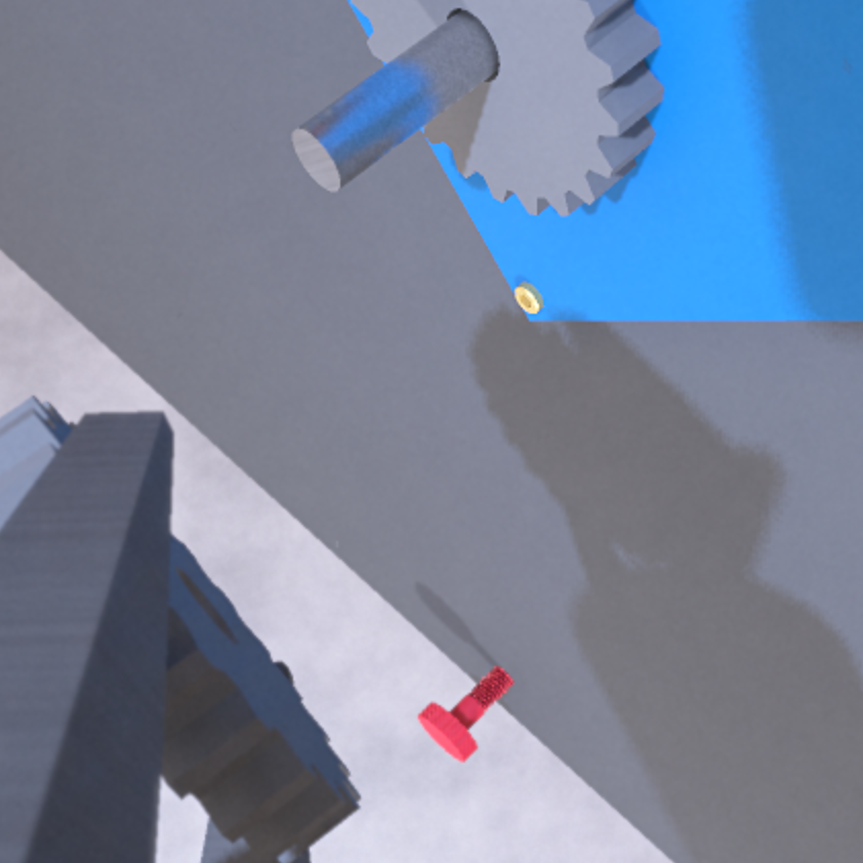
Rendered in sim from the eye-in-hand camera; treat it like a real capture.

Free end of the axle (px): (316, 160)
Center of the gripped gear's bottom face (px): (207, 606)
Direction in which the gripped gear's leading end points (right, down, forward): [0.78, -0.60, 0.15]
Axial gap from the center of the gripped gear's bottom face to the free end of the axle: 48 mm
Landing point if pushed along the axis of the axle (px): (536, 320)

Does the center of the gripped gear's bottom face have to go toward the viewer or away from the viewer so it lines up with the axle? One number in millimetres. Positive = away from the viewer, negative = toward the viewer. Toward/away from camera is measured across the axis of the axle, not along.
22

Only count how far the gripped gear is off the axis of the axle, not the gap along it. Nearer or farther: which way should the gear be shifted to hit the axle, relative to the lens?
Farther

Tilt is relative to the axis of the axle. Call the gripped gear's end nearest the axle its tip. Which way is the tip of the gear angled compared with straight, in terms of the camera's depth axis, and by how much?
Toward the camera, 12°

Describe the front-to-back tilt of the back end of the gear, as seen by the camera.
Leaning away from the camera
